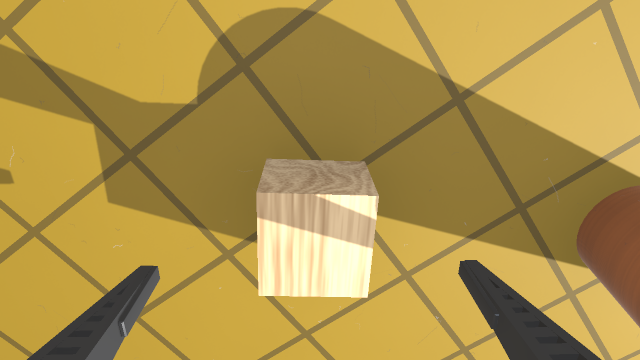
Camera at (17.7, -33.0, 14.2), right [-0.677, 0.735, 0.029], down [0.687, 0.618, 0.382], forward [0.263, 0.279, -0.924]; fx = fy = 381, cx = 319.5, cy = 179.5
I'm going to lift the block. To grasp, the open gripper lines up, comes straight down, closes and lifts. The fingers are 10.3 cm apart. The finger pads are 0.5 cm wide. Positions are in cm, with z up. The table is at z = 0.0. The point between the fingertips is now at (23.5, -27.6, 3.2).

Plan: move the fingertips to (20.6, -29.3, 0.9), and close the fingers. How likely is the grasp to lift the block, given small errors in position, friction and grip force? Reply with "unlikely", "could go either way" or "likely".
unlikely

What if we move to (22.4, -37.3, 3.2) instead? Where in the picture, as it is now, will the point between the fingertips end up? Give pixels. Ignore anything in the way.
(69, 45)
